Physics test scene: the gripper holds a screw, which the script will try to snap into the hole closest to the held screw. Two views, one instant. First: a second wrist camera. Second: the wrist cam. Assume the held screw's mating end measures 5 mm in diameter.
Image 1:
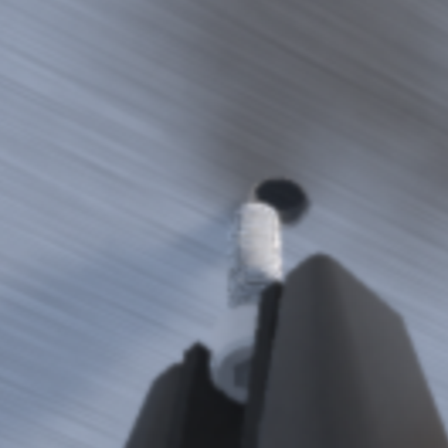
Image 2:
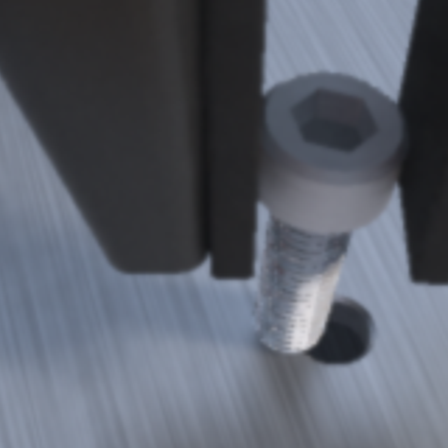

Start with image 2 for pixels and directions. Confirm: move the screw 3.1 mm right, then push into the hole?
No. Tilt the screw's tail end 3° left and 5° away from the camera, pivoting on its tip. Then make that move, and push it straight in.
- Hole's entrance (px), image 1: (278, 203)
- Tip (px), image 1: (254, 222)
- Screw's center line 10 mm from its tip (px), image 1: (255, 287)
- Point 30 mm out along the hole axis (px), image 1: (252, 419)
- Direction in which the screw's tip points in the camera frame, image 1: [-0.15, -0.62, 0.77]
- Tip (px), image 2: (288, 322)
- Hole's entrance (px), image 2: (332, 329)
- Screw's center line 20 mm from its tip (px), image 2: (330, 139)
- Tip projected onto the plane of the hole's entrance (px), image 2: (287, 325)
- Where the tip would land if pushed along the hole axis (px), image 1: (255, 220)

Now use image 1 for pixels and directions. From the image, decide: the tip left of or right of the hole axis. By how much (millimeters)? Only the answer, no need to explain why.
Left, 2.1 mm

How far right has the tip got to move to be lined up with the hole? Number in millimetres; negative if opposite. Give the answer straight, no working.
2.1
